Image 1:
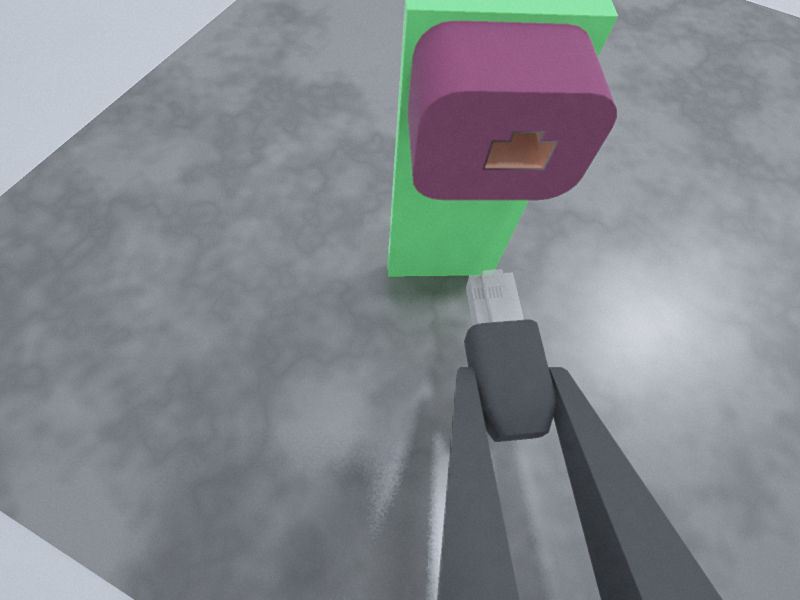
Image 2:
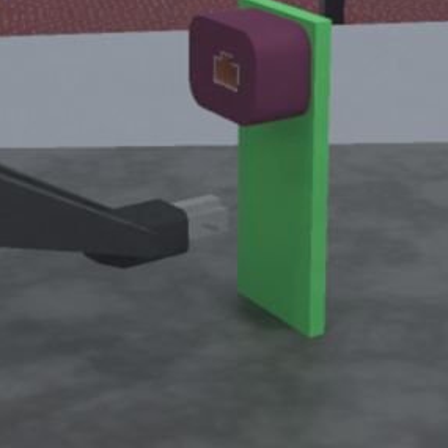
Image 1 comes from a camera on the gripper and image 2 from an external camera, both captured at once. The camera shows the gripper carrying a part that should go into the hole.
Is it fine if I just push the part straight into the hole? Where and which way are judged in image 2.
No. Tilt the part's rear end 2° away from the viewer, pivoting on its tip. Turn it 3° clockwise, as seen from its rear end. Move the part 38.8 mm toward the top of the picture and 12.2 mm toward the viewer. Then guide it straight in.
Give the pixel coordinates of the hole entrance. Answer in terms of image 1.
(519, 155)
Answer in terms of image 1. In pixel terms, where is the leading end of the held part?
(488, 279)
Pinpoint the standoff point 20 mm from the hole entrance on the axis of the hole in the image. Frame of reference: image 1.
(538, 241)
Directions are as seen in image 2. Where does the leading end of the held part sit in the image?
(216, 214)
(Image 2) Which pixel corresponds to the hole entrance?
(225, 73)
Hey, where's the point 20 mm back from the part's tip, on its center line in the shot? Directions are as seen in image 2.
(157, 228)
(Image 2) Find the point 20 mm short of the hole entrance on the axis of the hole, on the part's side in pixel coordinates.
(164, 83)
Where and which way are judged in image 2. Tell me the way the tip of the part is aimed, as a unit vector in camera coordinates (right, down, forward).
[0.82, -0.15, 0.55]
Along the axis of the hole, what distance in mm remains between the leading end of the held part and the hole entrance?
4.8 mm
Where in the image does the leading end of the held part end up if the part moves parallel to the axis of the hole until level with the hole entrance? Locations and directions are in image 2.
(230, 211)
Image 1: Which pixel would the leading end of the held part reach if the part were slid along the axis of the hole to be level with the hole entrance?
(486, 264)
